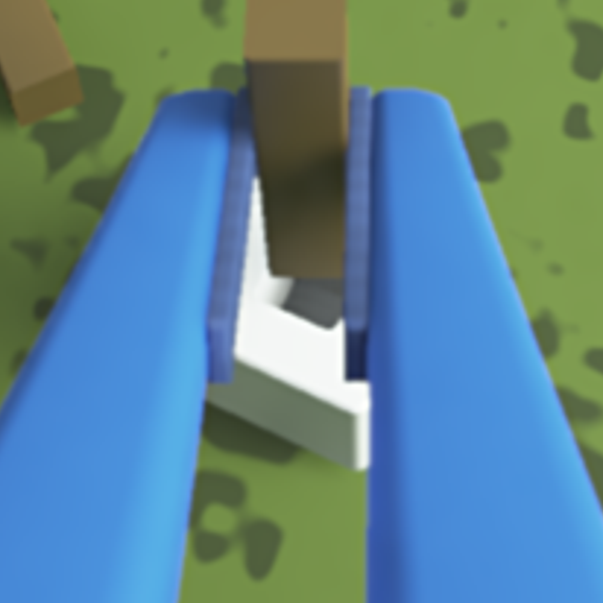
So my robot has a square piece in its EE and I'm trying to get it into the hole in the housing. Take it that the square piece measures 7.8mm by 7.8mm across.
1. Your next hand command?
Roll the square piece 25° clockwise, as seen from its upper end. Then slide it straight in.
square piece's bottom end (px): x=310, y=238
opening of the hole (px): x=312, y=275
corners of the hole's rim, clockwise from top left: x=292, y=219, x=372, y=254, x=333, y=334, x=251, y=297
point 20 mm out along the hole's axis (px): x=307, y=180
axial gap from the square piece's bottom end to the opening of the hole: 8.2 mm
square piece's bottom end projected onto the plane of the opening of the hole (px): x=312, y=275
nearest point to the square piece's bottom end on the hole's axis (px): x=310, y=238
